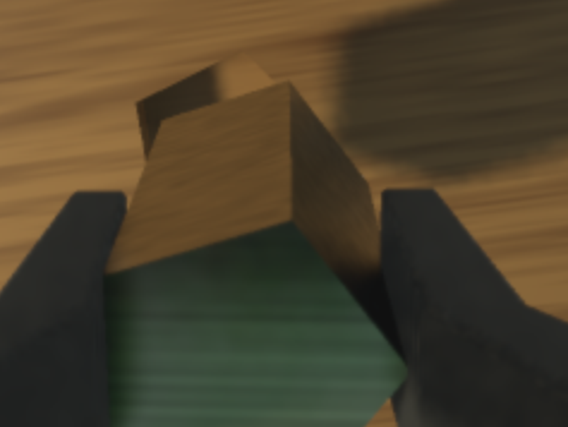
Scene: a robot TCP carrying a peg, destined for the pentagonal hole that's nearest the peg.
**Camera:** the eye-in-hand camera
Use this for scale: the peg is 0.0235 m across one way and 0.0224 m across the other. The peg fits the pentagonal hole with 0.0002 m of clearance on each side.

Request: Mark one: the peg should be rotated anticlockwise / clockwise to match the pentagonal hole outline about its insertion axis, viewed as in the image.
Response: anticlockwise
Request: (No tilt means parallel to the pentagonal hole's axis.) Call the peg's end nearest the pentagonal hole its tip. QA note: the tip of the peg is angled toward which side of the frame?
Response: Right
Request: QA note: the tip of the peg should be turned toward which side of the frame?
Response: Left
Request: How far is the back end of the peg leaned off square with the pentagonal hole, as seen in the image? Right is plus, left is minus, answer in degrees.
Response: -2°
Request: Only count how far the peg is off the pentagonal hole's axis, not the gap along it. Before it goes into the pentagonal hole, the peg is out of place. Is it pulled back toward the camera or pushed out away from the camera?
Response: Pulled back
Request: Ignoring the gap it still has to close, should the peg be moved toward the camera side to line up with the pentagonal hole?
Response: No
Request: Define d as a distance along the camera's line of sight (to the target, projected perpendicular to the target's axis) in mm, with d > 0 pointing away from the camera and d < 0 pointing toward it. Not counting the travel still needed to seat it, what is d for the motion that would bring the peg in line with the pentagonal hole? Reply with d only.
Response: 1
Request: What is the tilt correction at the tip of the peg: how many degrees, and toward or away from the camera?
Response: 3° away from the camera
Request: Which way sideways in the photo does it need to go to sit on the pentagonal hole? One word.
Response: left
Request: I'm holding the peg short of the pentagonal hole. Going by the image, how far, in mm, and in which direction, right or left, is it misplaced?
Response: 4 mm, right
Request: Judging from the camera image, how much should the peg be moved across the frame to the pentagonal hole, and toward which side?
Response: 4 mm toward the left
